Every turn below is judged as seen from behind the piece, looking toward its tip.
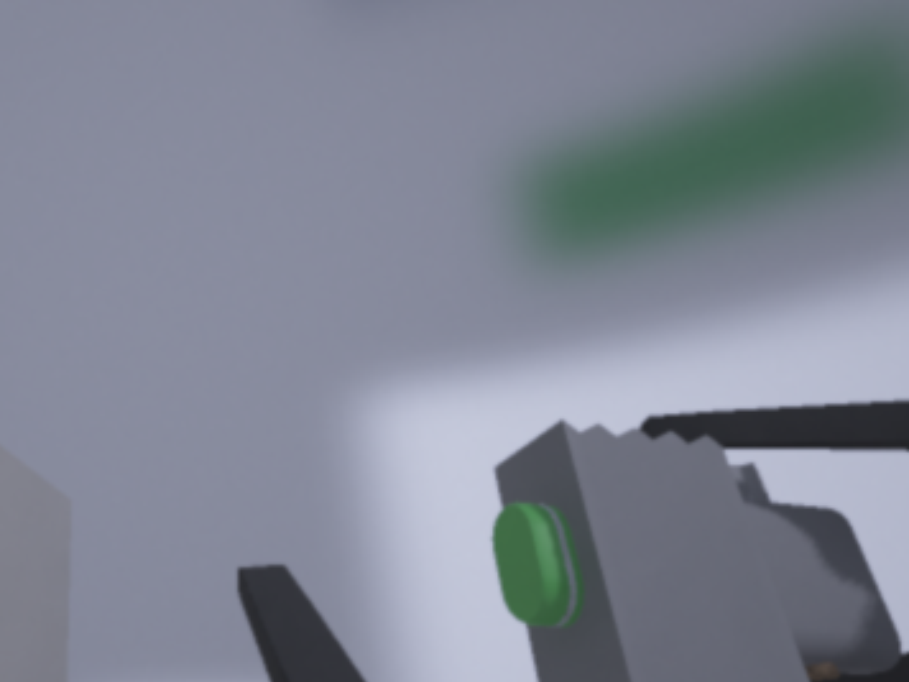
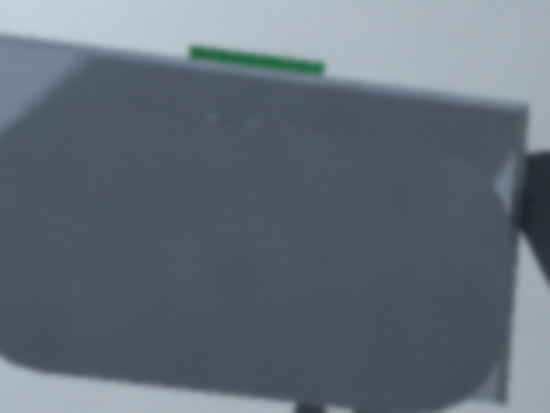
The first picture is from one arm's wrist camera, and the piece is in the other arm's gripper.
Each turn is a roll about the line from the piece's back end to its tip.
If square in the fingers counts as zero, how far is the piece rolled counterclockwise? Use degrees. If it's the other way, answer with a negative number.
-12

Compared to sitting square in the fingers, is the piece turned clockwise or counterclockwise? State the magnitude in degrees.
clockwise, 12 deg

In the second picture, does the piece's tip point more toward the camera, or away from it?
away
